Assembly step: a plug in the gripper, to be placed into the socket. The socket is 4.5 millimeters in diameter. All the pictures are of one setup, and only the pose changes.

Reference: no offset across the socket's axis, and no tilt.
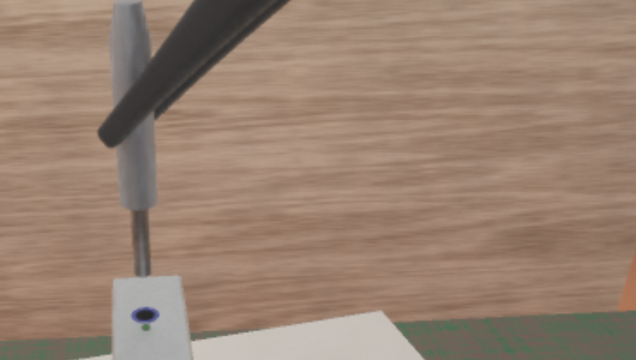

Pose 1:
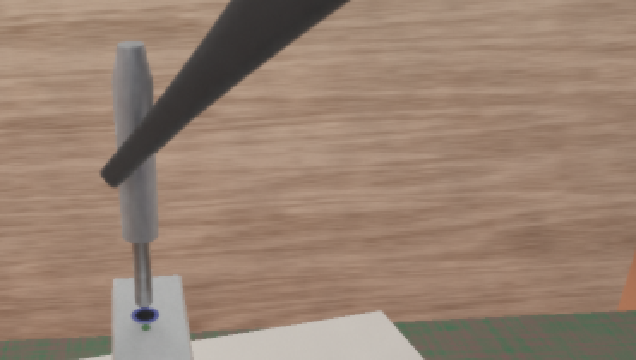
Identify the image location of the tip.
[144, 304]
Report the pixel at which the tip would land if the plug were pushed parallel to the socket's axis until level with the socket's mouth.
[144, 315]

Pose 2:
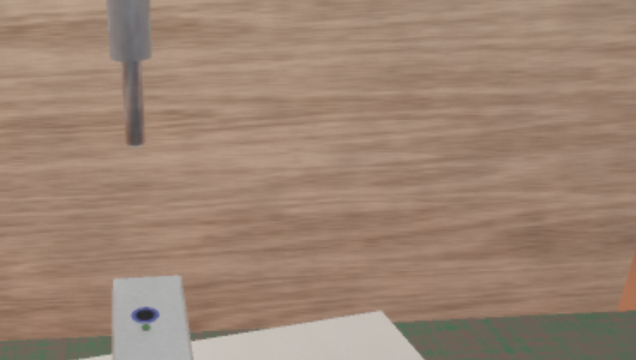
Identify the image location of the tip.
[135, 145]
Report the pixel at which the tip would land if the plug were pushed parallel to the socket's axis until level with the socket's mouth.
[145, 315]

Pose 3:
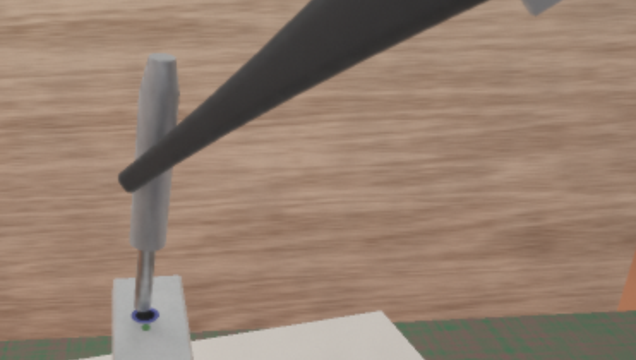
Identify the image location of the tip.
[142, 308]
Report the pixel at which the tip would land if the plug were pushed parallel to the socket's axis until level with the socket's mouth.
[142, 311]
